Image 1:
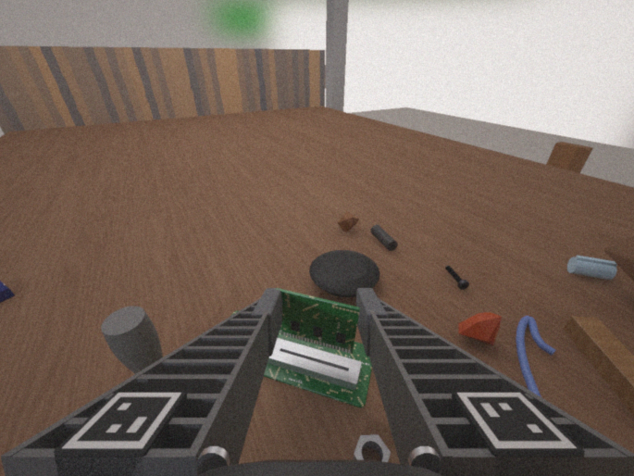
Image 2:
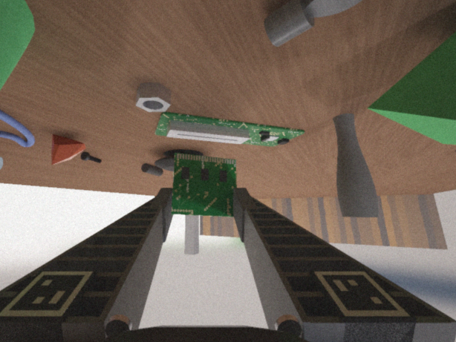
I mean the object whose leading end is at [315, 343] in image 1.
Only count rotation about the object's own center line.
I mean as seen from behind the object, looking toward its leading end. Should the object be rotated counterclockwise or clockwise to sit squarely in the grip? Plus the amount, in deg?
Counterclockwise, 16 deg

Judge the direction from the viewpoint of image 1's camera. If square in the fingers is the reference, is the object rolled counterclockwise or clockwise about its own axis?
Clockwise

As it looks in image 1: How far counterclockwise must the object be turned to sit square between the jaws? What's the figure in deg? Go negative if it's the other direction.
+16

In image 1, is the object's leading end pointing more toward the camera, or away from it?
Away
